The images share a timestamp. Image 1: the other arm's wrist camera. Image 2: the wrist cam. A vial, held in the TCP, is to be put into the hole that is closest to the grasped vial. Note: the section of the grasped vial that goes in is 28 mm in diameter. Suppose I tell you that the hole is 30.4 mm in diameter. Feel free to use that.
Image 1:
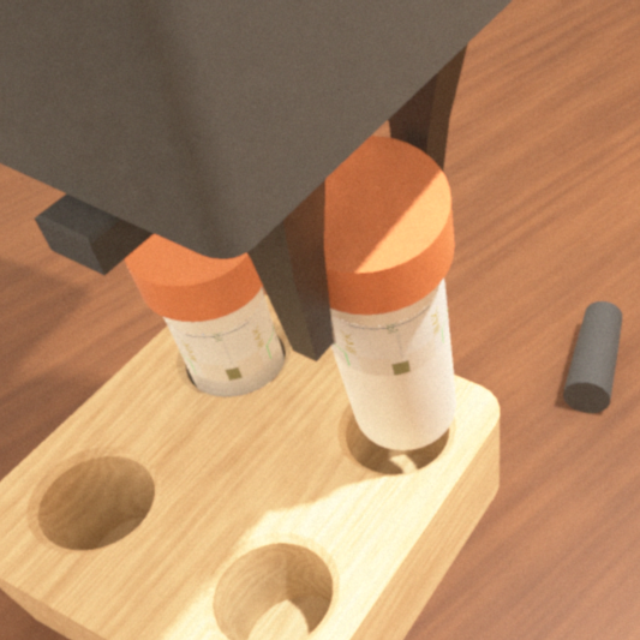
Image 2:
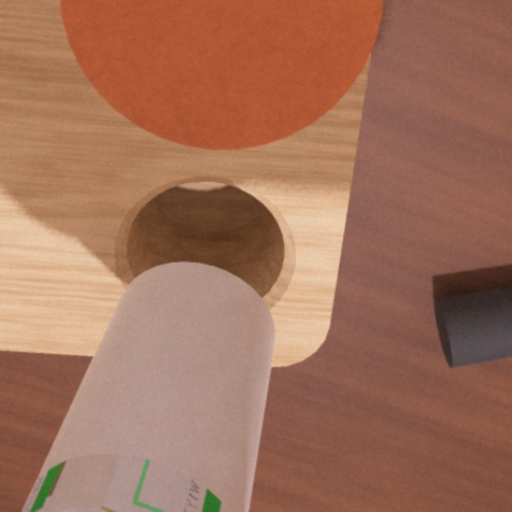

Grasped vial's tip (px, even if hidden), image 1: [405, 406]
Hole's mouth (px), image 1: [397, 427]
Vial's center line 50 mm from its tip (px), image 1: [382, 297]
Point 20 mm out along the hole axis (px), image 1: [389, 383]
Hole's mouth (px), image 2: [205, 258]
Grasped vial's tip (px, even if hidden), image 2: [196, 324]
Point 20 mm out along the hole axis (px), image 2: [199, 324]
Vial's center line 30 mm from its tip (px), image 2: [152, 469]
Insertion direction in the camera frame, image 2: [0.00, -0.38, 0.93]
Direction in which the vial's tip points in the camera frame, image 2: [0.15, -0.43, 0.89]
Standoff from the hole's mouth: 13.7 mm
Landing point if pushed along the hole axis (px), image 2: [200, 279]
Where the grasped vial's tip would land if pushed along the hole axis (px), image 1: [410, 435]
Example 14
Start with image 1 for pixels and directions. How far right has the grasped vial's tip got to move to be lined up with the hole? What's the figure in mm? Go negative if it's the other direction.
-3.4
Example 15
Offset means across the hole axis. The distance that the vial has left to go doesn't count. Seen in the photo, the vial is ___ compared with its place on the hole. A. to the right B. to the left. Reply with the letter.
A
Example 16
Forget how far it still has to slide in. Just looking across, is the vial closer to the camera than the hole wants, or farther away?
closer
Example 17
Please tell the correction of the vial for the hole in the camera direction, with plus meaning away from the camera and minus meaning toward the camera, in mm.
+3.5 mm
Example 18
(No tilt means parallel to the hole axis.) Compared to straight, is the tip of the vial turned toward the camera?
No
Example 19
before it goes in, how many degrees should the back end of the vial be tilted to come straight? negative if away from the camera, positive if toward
-9°
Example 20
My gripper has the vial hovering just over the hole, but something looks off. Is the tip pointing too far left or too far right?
Too far right.
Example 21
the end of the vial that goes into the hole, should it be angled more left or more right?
left
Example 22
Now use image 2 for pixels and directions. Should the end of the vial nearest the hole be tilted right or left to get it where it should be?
left
